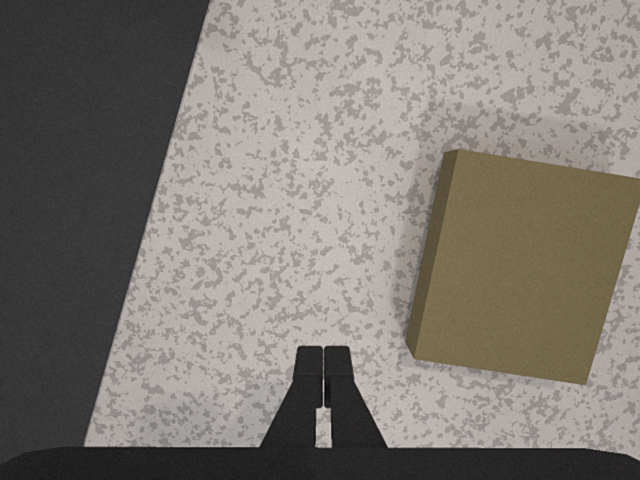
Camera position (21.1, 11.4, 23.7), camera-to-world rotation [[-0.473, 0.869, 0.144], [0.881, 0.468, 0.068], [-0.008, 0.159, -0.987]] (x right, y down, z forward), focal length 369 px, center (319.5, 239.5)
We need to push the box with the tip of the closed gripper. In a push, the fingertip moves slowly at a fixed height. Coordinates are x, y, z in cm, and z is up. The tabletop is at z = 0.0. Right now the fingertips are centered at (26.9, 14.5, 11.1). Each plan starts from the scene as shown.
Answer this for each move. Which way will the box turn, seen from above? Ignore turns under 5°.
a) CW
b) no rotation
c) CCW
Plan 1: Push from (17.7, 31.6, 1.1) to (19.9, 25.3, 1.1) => b
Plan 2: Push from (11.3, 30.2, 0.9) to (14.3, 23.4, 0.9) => c
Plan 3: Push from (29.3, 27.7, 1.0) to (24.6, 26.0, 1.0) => b
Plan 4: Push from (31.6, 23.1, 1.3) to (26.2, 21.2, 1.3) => a
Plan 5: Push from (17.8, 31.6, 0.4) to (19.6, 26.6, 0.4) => b
